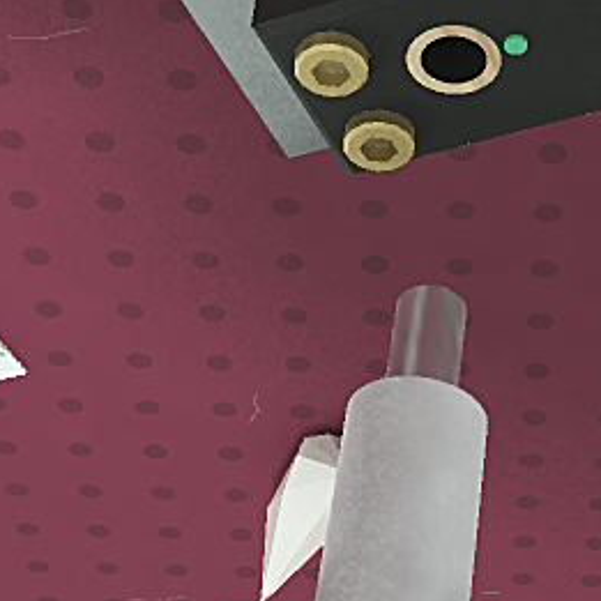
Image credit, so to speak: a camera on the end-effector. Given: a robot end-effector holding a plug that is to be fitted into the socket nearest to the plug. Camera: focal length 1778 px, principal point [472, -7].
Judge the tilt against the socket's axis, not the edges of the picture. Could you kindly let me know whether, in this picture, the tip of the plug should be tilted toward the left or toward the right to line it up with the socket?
The tip should be tilted toward the left.

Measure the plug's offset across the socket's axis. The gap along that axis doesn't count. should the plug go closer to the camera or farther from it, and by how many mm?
closer to the camera, 3.4 mm

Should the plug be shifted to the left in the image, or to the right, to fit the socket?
It should be shifted to the right.

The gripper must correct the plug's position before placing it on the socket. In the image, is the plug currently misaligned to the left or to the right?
To the left
